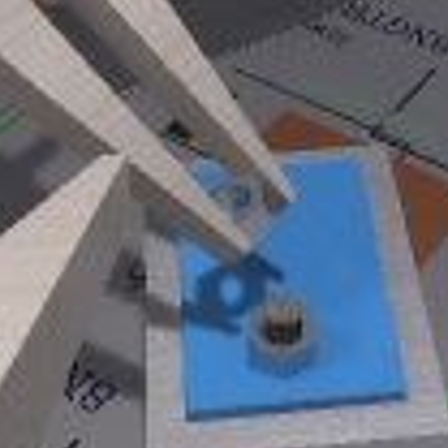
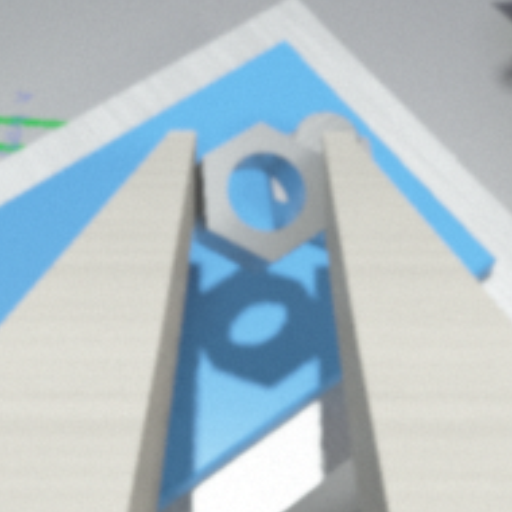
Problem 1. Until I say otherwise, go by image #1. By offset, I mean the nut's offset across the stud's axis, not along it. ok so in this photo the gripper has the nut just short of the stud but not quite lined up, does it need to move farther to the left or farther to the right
farther to the right

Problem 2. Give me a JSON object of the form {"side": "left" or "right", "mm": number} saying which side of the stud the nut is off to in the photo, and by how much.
{"side": "left", "mm": 7.8}

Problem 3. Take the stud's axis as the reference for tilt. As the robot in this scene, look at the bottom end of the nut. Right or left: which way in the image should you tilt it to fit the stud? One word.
left

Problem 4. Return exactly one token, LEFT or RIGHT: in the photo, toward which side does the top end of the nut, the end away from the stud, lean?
LEFT

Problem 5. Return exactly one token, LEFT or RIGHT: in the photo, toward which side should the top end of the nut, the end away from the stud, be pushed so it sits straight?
RIGHT

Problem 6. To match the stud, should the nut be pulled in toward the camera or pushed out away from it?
Pulled in
